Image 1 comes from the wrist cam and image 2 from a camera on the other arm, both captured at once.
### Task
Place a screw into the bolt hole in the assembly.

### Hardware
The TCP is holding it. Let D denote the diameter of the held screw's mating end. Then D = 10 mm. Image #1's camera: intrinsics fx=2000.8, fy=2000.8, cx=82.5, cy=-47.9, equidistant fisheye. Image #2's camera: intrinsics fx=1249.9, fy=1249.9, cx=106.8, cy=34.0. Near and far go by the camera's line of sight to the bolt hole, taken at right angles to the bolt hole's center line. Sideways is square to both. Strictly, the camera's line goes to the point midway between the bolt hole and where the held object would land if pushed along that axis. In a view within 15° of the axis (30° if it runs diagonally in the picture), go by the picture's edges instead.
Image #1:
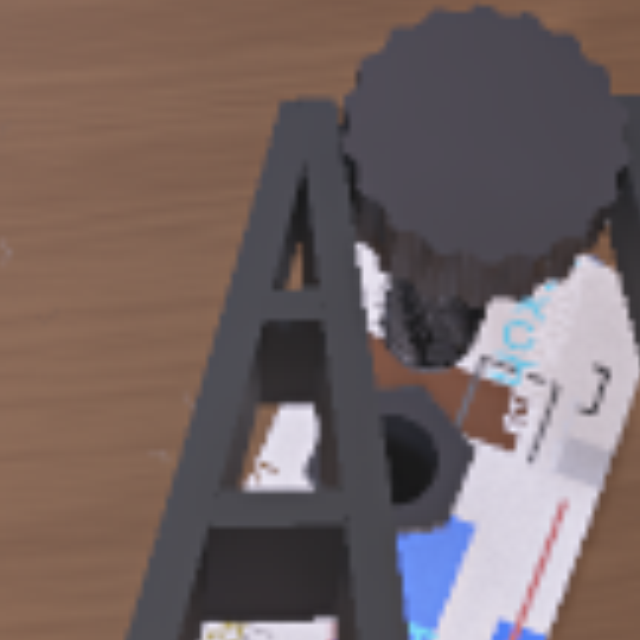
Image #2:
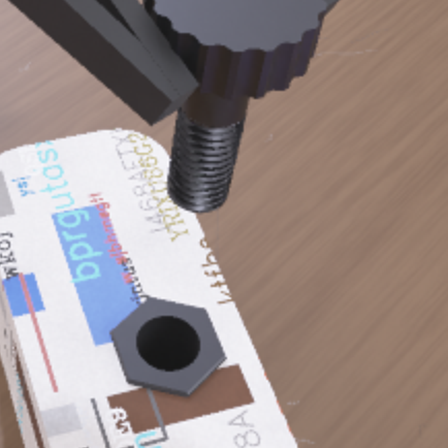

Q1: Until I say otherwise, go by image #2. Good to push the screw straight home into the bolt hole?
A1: No. Tilt the screw's tail end 2° to the left, pivoting on its tip. Shift the screw 1.6 mm to the left. Then guide it straight in.
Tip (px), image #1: (428, 329)
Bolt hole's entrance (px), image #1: (391, 460)
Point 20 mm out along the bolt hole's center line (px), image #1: (413, 407)
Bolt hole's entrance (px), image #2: (168, 343)
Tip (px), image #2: (196, 189)
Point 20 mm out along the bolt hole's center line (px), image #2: (176, 275)
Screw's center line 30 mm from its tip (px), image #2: (223, 51)
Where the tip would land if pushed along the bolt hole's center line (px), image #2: (177, 342)
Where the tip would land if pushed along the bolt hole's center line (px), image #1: (379, 453)

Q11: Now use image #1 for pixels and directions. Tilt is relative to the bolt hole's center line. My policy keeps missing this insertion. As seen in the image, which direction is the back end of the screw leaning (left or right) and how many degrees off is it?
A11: Left, 2 degrees
